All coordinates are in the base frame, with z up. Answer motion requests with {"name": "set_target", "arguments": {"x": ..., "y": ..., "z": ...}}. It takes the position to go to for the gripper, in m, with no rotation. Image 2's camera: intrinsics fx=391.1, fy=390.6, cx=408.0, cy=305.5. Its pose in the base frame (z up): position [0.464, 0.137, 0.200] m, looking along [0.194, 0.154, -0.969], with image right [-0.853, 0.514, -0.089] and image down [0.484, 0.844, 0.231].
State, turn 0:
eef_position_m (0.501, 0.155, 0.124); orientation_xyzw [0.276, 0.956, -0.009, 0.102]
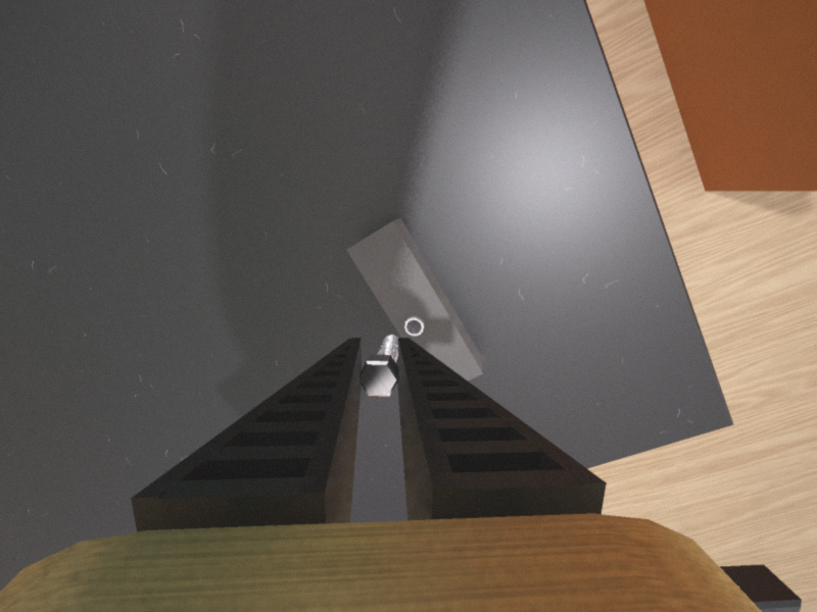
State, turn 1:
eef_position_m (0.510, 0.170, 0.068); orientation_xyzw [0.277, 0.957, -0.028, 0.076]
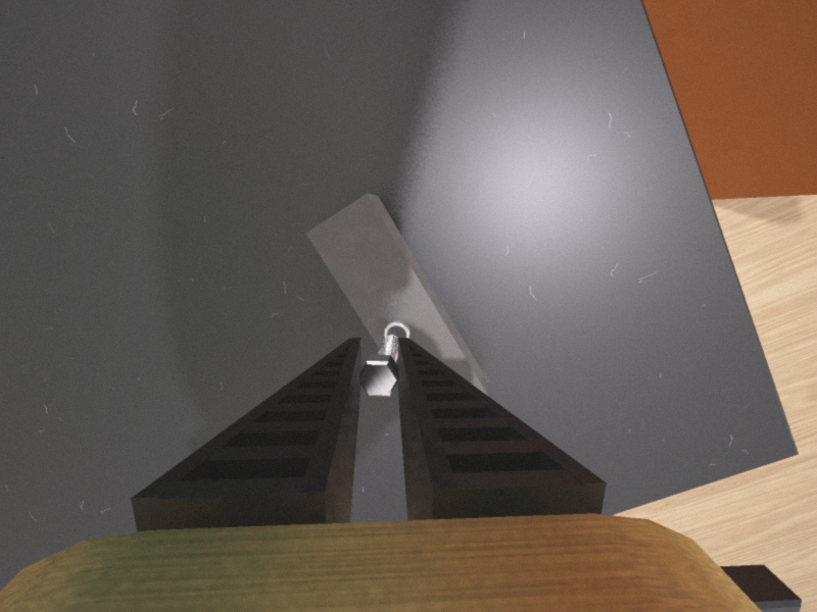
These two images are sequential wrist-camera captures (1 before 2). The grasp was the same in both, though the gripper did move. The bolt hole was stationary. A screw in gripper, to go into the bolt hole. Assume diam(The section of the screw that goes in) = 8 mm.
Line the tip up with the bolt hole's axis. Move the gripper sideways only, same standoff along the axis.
{"name": "set_target", "arguments": {"x": 0.510, "y": 0.170, "z": 0.068}}
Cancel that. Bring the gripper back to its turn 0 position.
{"name": "set_target", "arguments": {"x": 0.501, "y": 0.155, "z": 0.124}}
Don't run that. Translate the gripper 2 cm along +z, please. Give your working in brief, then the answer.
Now at (0.510, 0.170, 0.068)
Move by (0.000, 0.000, 0.020)
x: 0.510 + 0.000 = 0.510
y: 0.170 + 0.000 = 0.170
z: 0.068 + 0.020 = 0.088
Answer: {"name": "set_target", "arguments": {"x": 0.510, "y": 0.170, "z": 0.088}}
